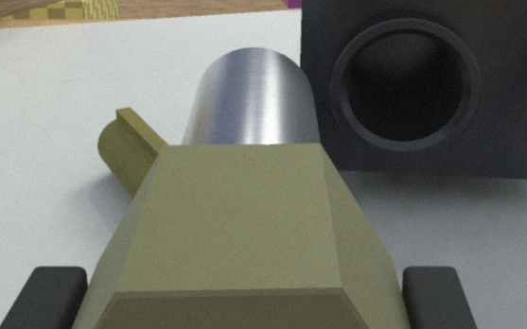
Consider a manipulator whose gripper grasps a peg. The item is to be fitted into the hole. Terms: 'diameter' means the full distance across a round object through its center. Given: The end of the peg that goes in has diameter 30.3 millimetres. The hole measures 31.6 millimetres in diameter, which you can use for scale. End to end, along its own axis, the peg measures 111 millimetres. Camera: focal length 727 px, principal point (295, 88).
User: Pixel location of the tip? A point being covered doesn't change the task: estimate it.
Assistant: (254, 100)

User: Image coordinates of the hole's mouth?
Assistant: (405, 91)

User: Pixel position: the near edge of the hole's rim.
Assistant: (408, 36)

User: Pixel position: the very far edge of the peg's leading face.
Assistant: (255, 147)

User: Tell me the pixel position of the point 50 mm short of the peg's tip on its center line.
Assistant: (249, 193)

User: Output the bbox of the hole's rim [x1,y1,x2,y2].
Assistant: [347, 36, 463, 144]

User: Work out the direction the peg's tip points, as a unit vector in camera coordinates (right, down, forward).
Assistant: [-0.03, -0.35, 0.94]

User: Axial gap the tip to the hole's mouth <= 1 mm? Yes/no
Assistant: no

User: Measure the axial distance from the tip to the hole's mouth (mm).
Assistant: 12.2 mm

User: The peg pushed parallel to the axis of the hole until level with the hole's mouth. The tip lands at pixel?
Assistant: (259, 84)

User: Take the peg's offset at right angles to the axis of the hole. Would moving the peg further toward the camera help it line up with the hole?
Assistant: No
